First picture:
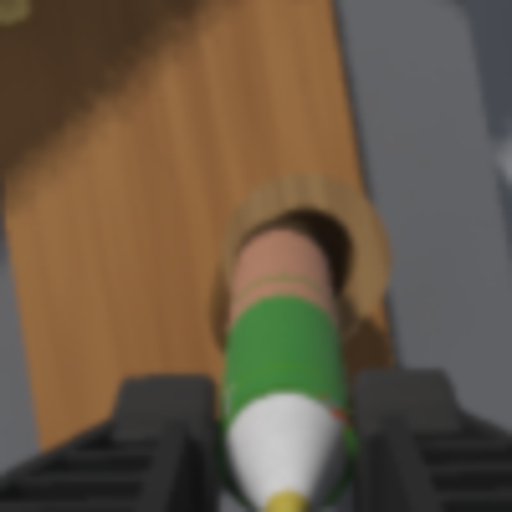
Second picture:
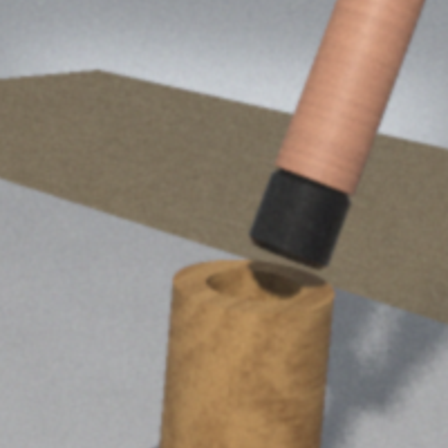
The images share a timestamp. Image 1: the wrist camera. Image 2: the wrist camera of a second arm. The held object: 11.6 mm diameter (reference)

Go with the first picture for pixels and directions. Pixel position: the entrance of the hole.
(306, 256)

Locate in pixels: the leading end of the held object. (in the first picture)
(281, 262)

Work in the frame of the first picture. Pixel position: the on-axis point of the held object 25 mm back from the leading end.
(282, 301)

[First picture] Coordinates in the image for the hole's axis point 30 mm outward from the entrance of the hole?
(331, 206)

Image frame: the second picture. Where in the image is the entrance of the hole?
(253, 285)

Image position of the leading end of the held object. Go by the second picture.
(285, 257)

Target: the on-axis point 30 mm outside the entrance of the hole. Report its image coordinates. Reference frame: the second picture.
(272, 66)

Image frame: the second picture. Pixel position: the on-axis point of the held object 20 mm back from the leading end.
(337, 117)

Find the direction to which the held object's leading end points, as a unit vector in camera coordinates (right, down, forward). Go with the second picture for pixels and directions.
[-0.36, 0.92, -0.16]

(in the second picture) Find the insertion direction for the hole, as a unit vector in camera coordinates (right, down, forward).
[-0.08, 0.99, 0.08]

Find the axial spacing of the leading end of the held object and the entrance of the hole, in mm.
5

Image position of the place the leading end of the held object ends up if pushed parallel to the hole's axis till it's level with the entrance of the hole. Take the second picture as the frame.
(282, 290)

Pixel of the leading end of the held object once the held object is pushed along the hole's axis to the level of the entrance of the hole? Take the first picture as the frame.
(278, 268)

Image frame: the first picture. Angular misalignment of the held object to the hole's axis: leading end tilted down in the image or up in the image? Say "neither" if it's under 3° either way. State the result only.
up

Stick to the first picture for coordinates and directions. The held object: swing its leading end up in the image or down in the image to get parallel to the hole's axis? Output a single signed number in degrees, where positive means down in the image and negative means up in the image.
21

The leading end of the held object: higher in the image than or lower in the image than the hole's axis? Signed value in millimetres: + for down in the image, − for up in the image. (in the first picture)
2

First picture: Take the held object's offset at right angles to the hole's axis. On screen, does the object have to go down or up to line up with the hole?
Up

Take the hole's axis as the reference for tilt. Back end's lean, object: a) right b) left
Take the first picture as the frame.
b

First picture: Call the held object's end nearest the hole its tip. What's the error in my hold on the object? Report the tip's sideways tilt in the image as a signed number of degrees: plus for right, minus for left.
4°

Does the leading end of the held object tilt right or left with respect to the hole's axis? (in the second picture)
left

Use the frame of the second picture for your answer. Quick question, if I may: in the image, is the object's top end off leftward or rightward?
It is off 16° rightward.
